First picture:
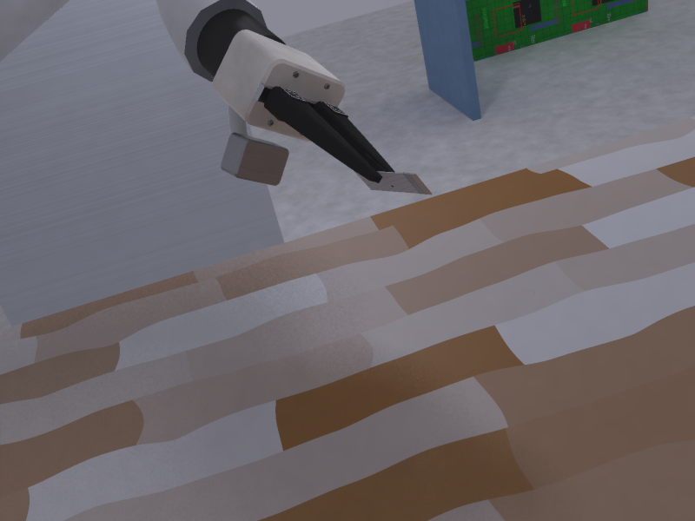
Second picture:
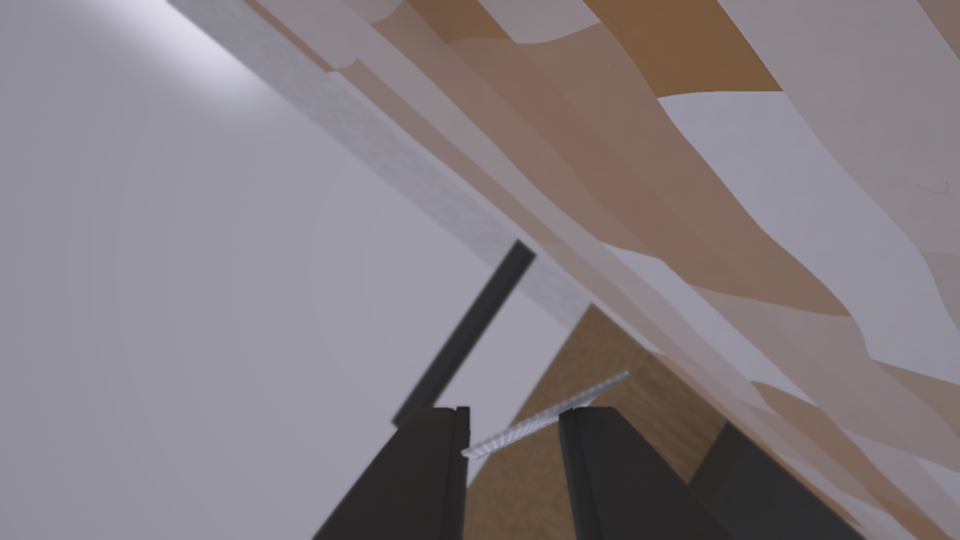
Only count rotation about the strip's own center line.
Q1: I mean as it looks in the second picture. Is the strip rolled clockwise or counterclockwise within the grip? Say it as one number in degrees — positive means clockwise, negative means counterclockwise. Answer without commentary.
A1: -25
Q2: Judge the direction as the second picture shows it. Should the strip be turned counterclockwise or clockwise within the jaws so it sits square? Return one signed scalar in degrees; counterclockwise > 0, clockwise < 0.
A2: -25
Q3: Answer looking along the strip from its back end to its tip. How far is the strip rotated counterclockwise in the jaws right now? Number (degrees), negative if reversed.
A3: +25
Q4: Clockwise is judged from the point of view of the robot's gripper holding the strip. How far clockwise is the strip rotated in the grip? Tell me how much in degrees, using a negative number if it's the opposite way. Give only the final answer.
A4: -25
